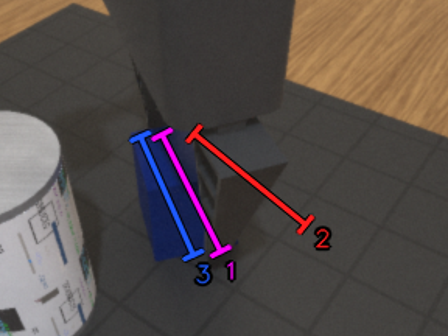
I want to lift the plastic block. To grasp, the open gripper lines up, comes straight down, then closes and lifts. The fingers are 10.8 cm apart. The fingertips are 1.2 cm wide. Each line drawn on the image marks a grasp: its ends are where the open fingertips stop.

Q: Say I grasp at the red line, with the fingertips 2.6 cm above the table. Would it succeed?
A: No
